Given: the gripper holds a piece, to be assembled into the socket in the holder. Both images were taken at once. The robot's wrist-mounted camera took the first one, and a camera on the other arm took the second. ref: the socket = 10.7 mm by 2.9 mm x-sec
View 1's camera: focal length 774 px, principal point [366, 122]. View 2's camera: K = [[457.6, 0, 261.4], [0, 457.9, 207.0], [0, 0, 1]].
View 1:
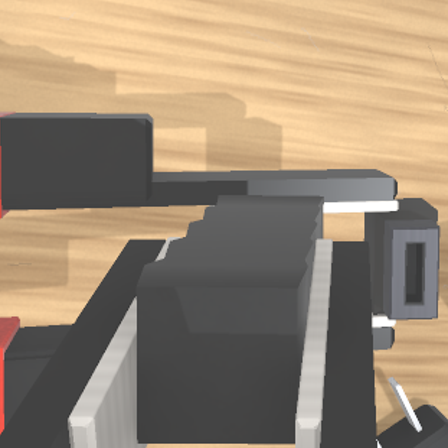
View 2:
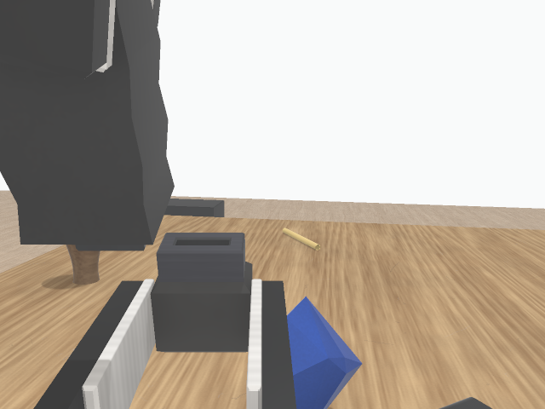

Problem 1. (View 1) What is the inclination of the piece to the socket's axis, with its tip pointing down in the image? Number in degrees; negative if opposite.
0

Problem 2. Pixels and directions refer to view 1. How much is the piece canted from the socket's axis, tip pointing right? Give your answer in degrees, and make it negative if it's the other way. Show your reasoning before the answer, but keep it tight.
Tip at [274, 239]
50 mm back along its center line: [221, 357]
If it were straight, that would be at [288, 353]
The difference has a component of 67.7 px left
At about 10.75 px/mm, that's 67.7 / 10.75 = 6.3 mm
Its tail end leans asin(6.3 / 50) = 7° that way, so its tip points right
Final answer: +7

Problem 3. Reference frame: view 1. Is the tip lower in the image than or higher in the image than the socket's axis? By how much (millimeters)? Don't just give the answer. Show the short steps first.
Tip at [274, 239], socket at [414, 273]
Gap along the axis ≈ 11.3 mm
Pushed straight in, it lands at [272, 225]
Its miss has a component of 53.5 px up in the image
Scale that way ≈ 5.65 px/mm
Offset = 53.5 / 5.65 = 9.5 mm
Final answer: higher, 9.5 mm

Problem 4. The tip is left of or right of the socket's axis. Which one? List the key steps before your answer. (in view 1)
Tip at [274, 239], socket at [414, 273]
Gap along the axis ≈ 11.3 mm
Pushed straight in, it lands at [272, 225]
Its miss has a component of 141.8 px left
Scale that way ≈ 5.67 px/mm
Offset = 141.8 / 5.67 = 25.0 mm
Final answer: left

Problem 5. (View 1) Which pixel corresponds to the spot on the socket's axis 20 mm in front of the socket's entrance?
[441, 308]

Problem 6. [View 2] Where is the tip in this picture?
[112, 247]

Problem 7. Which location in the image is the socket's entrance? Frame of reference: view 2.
[202, 241]

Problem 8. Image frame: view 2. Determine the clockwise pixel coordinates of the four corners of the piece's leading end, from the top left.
[82, 244], [146, 244], [143, 251], [78, 250]

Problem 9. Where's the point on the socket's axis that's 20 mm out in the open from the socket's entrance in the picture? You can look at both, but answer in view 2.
[197, 143]

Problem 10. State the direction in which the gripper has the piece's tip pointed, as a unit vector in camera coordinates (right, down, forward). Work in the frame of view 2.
[-0.01, 0.87, 0.48]

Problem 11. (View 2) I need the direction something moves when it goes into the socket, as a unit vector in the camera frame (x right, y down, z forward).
[0.00, 0.93, 0.37]

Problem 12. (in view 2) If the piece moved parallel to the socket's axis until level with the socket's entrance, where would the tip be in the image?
[121, 315]

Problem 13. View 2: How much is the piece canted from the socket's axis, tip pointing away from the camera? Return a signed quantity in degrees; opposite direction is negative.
+7

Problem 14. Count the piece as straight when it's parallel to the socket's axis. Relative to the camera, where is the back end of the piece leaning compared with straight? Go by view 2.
Toward the camera
